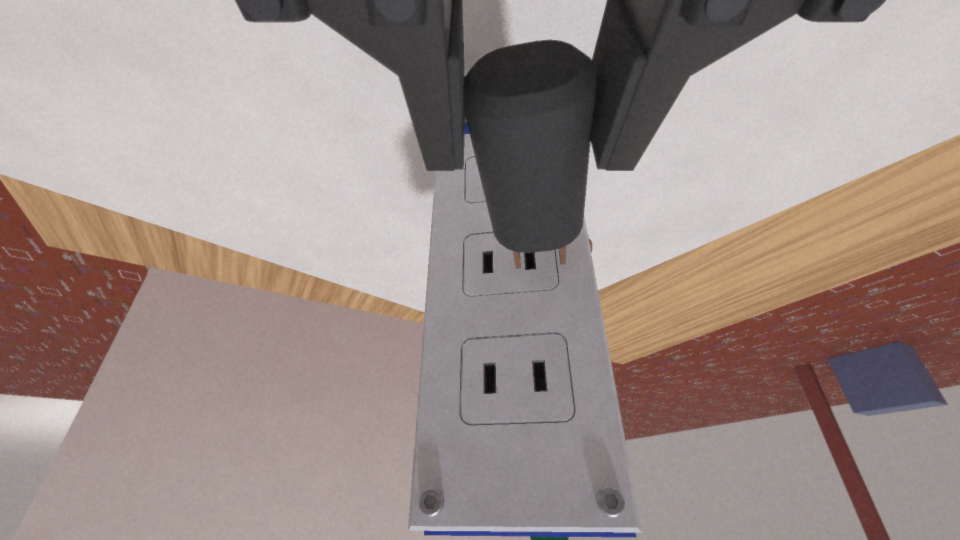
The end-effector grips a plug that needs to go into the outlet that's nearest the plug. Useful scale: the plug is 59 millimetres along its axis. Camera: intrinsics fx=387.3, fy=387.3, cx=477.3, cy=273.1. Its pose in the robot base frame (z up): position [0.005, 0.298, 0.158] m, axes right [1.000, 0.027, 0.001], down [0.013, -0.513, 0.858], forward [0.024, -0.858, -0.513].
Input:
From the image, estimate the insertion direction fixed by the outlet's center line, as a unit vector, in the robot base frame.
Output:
[0.19, -0.98, 0.00]
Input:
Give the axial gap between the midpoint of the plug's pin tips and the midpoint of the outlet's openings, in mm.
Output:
1.7 mm
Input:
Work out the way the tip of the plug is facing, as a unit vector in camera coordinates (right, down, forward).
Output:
[0.18, 0.49, 0.85]
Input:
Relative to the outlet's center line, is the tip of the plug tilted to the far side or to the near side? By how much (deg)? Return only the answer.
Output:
far side, 1°
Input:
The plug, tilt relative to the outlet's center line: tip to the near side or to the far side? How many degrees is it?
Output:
far side, 1°
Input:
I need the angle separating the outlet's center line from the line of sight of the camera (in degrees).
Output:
33°
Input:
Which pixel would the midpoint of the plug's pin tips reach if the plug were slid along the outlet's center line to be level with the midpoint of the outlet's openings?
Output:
(539, 261)
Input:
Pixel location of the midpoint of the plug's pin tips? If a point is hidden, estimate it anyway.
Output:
(539, 258)
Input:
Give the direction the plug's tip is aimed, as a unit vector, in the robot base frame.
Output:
[0.20, -0.98, -0.02]
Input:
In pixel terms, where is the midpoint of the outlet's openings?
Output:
(508, 260)
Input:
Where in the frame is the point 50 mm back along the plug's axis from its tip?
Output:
(528, 114)
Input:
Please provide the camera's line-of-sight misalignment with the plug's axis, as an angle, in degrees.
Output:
32°
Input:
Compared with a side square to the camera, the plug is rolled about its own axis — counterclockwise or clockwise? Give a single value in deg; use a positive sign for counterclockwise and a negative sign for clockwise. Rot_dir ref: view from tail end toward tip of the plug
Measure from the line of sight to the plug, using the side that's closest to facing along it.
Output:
1
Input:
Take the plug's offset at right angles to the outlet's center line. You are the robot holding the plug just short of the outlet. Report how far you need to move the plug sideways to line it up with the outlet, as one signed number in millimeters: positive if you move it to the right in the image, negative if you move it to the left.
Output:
-9.2 mm
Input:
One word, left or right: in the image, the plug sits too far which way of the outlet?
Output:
right
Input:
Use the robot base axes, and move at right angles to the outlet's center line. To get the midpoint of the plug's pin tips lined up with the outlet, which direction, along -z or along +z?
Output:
-z
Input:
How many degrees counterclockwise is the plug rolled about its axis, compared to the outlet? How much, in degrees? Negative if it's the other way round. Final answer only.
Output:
0
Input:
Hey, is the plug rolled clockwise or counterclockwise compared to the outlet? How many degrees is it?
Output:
0°
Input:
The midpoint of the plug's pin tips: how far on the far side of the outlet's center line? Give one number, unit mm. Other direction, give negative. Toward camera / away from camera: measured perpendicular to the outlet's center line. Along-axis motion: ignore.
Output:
-1.7
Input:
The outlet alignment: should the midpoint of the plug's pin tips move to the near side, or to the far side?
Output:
far side
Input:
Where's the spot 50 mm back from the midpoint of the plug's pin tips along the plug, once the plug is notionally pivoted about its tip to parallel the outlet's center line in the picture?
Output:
(531, 110)
